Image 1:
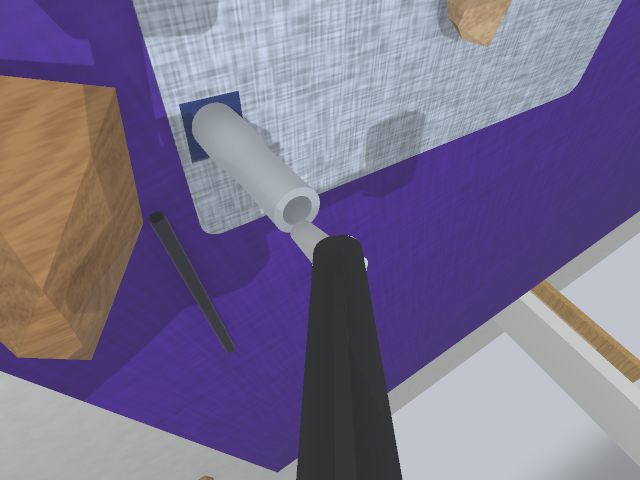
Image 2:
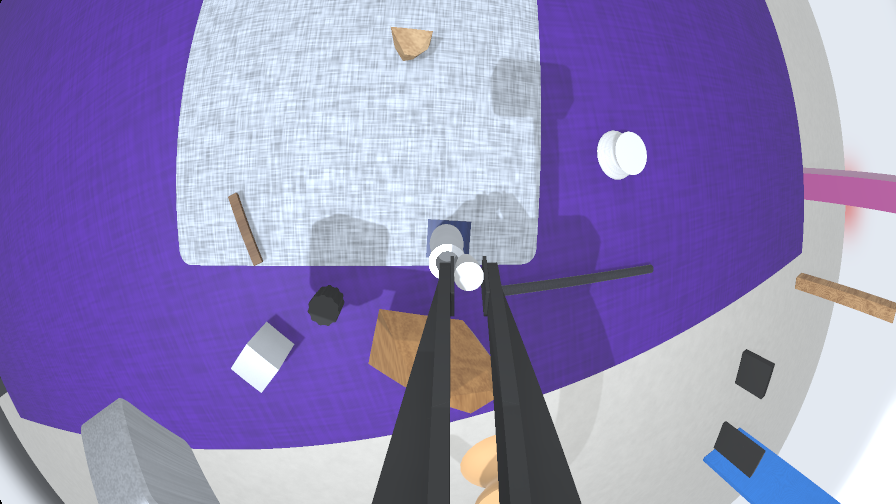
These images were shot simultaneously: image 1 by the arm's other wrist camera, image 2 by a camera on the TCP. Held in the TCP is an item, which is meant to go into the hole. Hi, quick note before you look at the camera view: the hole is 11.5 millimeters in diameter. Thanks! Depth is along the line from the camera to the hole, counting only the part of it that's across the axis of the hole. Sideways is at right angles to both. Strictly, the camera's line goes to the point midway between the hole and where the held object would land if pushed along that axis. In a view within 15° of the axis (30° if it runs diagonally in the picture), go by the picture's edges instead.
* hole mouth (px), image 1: (297, 210)
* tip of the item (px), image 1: (300, 230)
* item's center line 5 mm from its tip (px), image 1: (308, 237)
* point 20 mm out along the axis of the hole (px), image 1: (328, 241)
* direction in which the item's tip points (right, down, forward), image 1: [-0.55, -0.51, 0.66]
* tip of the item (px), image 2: (465, 262)
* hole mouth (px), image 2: (447, 262)
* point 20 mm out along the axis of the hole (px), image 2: (447, 272)
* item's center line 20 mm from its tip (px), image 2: (467, 271)
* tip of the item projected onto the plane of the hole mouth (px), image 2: (465, 262)
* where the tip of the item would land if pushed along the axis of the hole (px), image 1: (300, 229)
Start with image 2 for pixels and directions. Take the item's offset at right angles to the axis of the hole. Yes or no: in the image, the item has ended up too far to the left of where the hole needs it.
No
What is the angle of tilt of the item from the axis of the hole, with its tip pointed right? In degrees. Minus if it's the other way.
2
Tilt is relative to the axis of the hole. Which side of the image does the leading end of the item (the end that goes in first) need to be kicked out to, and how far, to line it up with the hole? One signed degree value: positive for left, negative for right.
2°
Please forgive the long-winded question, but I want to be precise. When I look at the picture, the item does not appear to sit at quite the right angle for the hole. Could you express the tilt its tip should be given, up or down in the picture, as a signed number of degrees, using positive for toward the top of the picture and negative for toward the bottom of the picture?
+2°
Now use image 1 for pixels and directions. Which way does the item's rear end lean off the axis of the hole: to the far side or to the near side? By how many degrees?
1° to the near side
